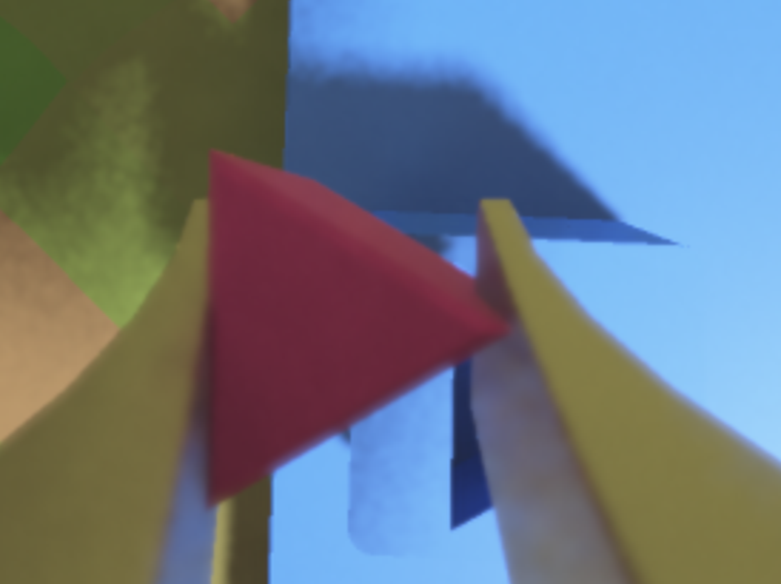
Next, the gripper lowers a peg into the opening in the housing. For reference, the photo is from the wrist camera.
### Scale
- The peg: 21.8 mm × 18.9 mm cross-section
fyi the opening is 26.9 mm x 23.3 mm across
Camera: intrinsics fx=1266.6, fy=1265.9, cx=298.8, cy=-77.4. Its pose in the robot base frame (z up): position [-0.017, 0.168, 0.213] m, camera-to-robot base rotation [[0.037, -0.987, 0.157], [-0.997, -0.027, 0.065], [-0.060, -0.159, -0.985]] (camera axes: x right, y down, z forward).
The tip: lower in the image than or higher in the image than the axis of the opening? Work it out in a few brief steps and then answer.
Tip at (375, 289), opening at (527, 398)
Gap along the axis ≈ 4.7 mm
Pushed straight in, it lands at (375, 284)
Its miss has a component of 113.0 px toward the top of the picture
Scale that way ≈ 9.93 px/mm
Offset = 113.0 / 9.93 = 11.4 mm
Answer: higher
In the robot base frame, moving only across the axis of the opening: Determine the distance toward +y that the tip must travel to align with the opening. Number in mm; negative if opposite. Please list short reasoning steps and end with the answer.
Move to the right ≈ 15.6 mm, along [0.04, -1.00, 0.00]
Move toward the bottom of the picture ≈ 11.4 mm, along [-1.00, -0.04, 0.00]
y: 15.6 × -1.0 + 11.4 × -0.04 = -16.1 mm
Answer: -16.1
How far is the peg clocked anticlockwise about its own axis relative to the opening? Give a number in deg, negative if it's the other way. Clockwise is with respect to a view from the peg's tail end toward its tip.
2
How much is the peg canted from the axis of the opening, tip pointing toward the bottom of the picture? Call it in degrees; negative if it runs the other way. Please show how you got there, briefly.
Tip at (375, 289)
50 mm back along its center line: (311, 324)
If it were straight, that would be at (374, 389)
The difference has a component of 63.9 px toward the top of the picture
At about 16.37 px/mm, that's 63.9 / 16.37 = 3.9 mm
Its tail end leans asin(3.9 / 50) = 4° that way, so its tip points toward the bottom of the picture
Answer: 4
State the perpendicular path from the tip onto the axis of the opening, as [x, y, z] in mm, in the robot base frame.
[-10.8, -16.0, 0.0]
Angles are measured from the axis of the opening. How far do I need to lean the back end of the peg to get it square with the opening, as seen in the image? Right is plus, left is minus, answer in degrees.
5°
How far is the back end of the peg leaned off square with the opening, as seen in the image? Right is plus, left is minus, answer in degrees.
-5°
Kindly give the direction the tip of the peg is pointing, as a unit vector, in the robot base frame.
[-0.08, -0.08, -0.99]
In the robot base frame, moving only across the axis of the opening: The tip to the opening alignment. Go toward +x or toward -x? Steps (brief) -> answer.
Move to the right ≈ 15.6 mm, along [0.04, -1.00, 0.00]
Move toward the bottom of the picture ≈ 11.4 mm, along [-1.00, -0.04, 0.00]
x: 15.6 × 0.04 + 11.4 × -1.0 = -10.8 mm
Answer: -x
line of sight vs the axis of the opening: 13°
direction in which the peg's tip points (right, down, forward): [0.14, 0.23, 0.96]
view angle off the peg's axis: 5°
